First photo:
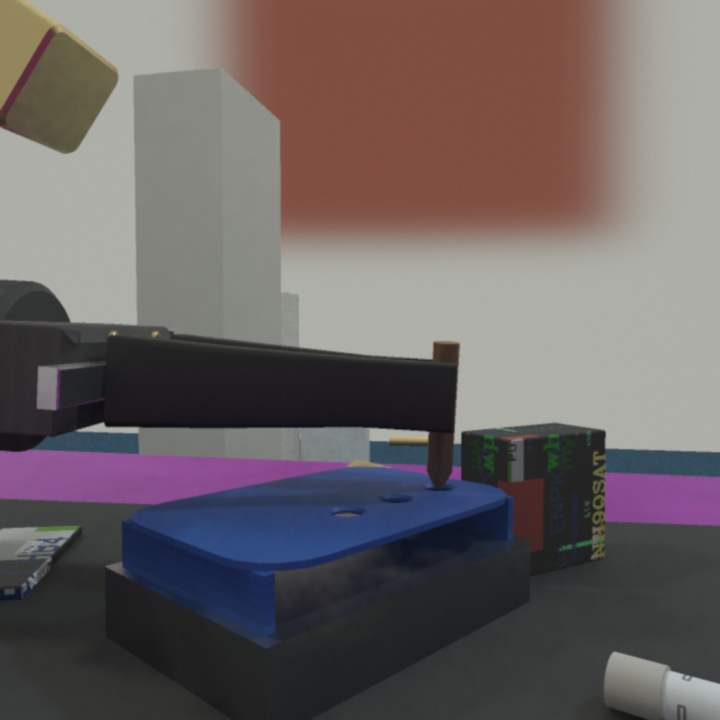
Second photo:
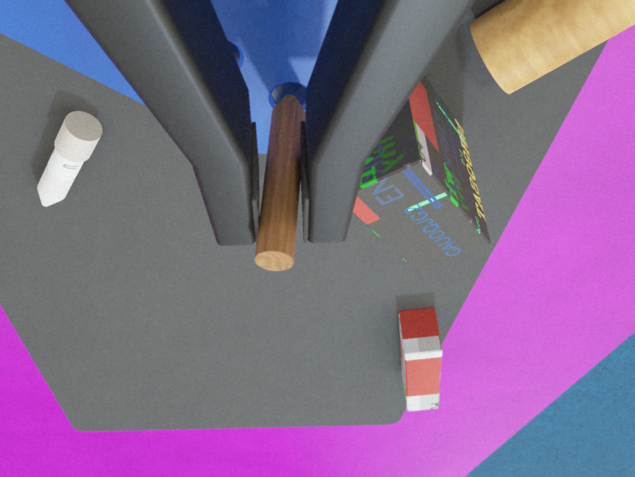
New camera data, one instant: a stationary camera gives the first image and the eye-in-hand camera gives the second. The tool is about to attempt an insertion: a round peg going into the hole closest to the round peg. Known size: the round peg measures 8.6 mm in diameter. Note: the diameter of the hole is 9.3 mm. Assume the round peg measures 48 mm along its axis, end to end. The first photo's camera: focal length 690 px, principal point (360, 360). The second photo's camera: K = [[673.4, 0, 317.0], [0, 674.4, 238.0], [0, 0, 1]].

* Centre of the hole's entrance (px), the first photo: (438, 487)
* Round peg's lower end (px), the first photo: (438, 486)
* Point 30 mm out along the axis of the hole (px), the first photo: (438, 396)
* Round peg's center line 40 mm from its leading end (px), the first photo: (445, 366)
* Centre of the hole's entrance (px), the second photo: (290, 98)
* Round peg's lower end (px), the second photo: (290, 99)
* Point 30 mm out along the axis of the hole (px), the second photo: (294, 190)
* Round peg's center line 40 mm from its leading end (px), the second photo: (277, 231)
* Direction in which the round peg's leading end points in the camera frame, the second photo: [0.05, -0.85, 0.53]
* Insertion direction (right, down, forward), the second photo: [-0.06, -0.82, 0.57]
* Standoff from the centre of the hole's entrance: 0.3 mm
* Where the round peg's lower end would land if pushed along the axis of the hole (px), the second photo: (290, 98)
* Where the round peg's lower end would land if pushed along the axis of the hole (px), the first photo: (438, 487)

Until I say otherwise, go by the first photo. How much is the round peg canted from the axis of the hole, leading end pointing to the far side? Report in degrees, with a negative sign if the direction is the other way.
+6.0
